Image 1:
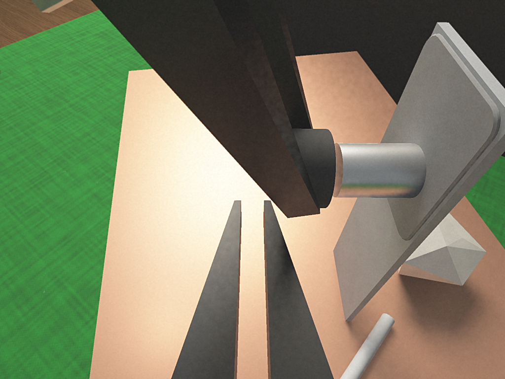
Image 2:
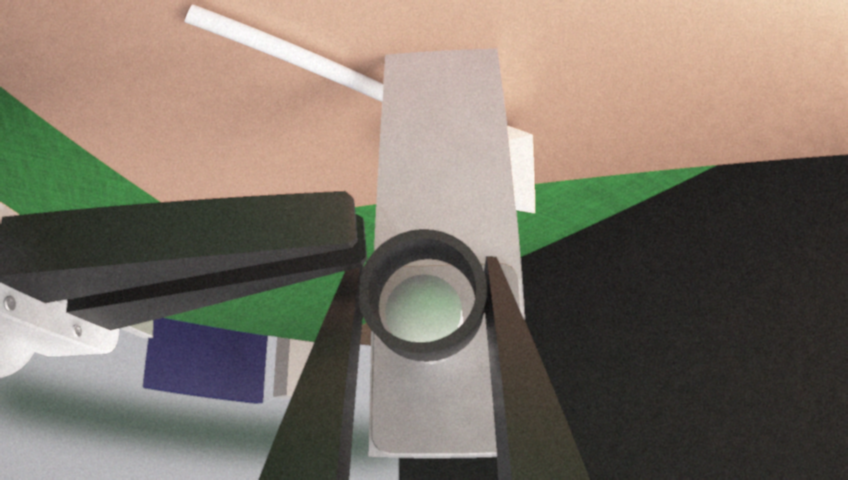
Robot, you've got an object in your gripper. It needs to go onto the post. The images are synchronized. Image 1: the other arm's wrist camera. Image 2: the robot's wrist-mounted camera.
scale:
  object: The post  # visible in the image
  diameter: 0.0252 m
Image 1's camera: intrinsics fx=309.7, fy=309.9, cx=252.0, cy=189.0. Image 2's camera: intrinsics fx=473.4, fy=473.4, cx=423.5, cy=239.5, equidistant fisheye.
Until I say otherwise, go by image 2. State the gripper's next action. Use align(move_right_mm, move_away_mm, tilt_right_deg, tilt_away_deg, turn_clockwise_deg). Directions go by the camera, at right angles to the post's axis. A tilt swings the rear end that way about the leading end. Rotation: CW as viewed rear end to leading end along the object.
align(-1.8, -0.3, 0, 0, 0)
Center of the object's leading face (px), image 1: (325, 169)
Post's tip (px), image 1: (335, 170)
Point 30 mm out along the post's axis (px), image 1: (270, 169)
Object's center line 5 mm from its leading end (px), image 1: (314, 168)
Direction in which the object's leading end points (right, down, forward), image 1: [1.00, 0.01, 0.00]
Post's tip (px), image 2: (423, 310)
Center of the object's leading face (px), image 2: (426, 304)
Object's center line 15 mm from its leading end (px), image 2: (422, 291)
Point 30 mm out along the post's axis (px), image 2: (412, 282)
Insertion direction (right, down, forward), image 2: [0.09, 0.39, 0.92]
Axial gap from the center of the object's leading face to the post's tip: 4.1 mm
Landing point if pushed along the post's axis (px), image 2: (428, 308)
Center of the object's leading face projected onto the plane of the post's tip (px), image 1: (334, 169)
